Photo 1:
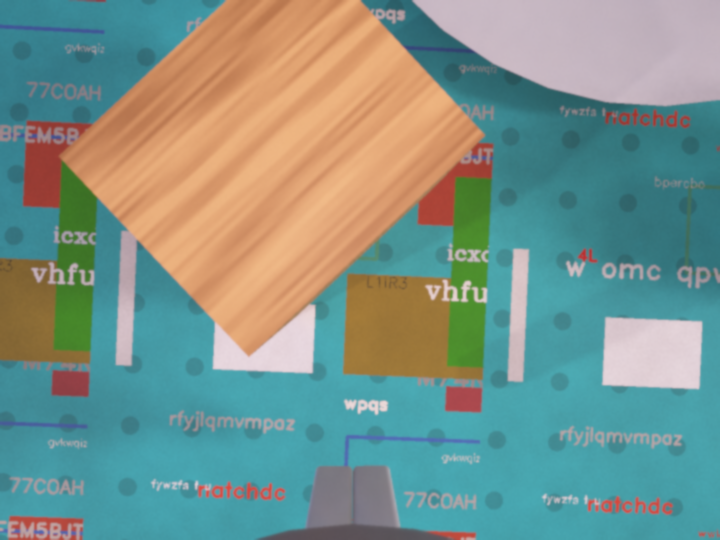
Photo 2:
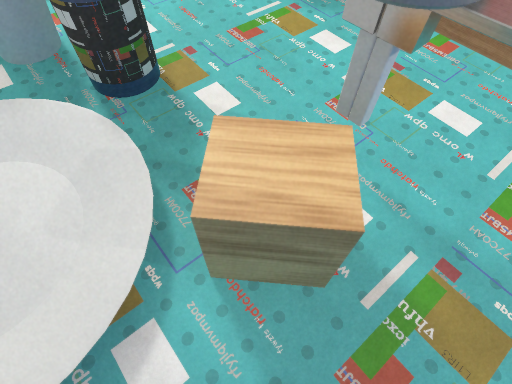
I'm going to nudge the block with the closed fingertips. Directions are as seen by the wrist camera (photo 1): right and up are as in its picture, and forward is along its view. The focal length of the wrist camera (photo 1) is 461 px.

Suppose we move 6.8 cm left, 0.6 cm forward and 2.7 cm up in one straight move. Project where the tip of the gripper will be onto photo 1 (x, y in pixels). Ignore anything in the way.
[135, 387]

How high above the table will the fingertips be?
3.7 cm

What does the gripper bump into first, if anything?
Nothing
